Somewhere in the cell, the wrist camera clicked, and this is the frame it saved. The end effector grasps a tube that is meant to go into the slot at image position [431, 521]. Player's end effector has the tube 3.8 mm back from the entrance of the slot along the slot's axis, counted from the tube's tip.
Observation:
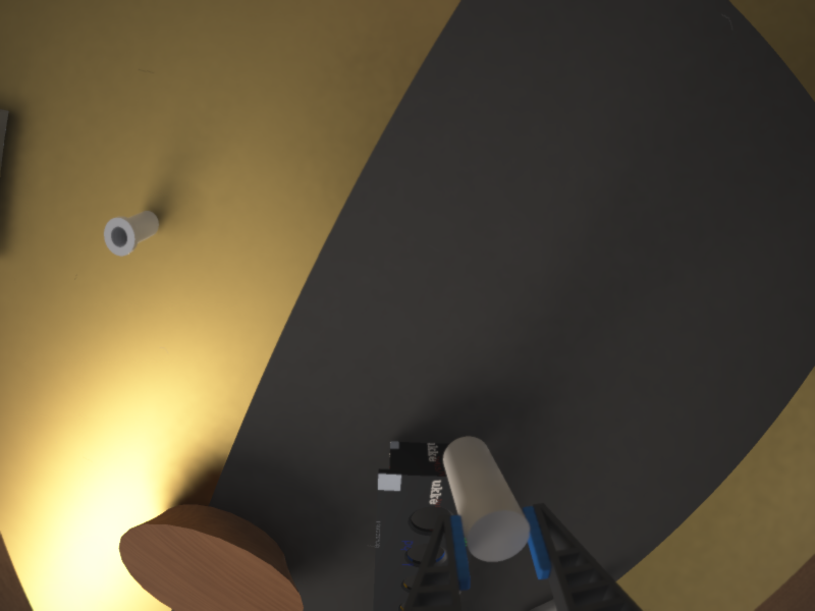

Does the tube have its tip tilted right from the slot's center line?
no
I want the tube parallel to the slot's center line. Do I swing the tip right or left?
right
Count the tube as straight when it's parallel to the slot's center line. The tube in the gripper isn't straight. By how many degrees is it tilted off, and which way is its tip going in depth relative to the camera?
16.1°, tip away from the camera
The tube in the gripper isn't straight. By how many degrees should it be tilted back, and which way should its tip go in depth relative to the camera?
16.1°, tip toward the camera
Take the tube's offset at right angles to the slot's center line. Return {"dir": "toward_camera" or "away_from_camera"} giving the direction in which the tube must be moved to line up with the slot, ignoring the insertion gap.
{"dir": "away_from_camera"}
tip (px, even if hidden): (465, 456)
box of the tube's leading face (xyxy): [445, 437, 486, 474]
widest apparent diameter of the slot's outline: 41 px
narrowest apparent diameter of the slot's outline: 26 px
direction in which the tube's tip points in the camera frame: [-0.05, -0.10, 0.99]
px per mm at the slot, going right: 2.9
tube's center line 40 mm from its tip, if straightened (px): (484, 565)
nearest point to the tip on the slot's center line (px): (432, 529)
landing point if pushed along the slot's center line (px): (464, 448)
